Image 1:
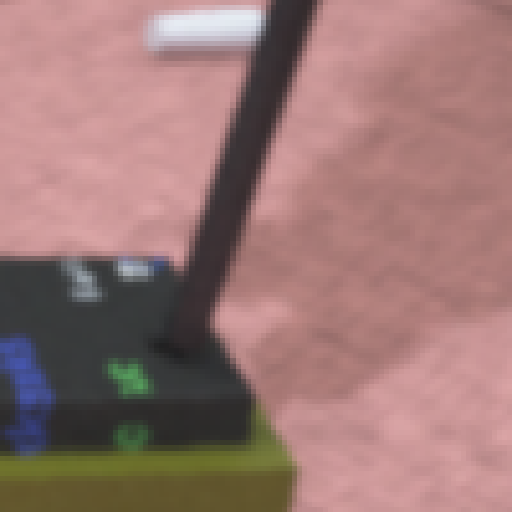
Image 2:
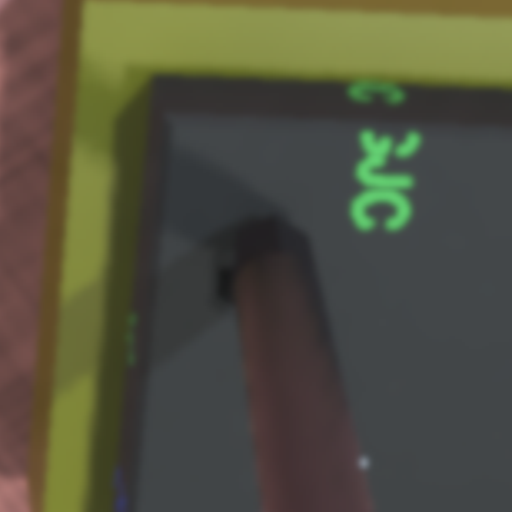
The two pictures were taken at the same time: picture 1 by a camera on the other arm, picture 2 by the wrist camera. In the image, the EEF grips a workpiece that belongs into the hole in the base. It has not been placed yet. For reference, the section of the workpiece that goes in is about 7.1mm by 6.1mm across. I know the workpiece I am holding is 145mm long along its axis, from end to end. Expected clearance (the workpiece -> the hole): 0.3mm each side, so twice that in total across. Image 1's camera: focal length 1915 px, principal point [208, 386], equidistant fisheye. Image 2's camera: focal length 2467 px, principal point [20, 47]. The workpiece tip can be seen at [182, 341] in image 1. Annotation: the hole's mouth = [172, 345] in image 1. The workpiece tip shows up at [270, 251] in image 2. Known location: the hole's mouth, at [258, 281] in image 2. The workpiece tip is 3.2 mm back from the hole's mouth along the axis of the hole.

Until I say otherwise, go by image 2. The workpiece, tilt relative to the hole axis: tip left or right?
right
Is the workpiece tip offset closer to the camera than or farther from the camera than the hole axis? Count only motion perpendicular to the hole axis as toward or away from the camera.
closer
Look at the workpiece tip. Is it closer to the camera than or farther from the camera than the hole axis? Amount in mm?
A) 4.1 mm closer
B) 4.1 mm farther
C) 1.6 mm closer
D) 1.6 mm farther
A
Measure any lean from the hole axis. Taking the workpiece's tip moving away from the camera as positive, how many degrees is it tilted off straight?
8°
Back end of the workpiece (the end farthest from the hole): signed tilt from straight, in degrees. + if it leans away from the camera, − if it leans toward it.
-8°
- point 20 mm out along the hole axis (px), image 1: [191, 231]
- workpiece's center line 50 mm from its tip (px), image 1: [276, 56]
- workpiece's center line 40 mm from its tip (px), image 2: [306, 449]
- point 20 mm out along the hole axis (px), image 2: [294, 397]
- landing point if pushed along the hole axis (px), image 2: [265, 234]
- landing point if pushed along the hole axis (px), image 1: [179, 359]
